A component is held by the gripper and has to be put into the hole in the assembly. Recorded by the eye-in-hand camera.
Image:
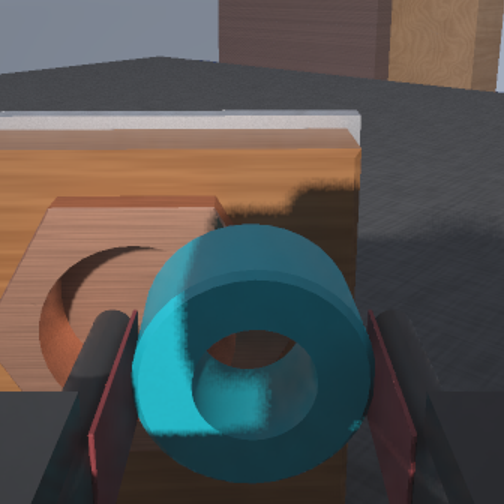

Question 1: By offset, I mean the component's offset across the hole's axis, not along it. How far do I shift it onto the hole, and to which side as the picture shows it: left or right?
20.1 mm to the left
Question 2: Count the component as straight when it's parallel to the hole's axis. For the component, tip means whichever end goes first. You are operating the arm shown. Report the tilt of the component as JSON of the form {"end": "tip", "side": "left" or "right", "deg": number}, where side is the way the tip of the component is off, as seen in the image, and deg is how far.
{"end": "tip", "side": "left", "deg": 2}
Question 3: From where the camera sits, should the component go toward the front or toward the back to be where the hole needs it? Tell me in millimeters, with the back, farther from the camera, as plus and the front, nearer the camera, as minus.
+15.5 mm
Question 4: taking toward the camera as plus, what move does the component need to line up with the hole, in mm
-15.5 mm
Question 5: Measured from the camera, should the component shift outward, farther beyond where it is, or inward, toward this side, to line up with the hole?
Outward
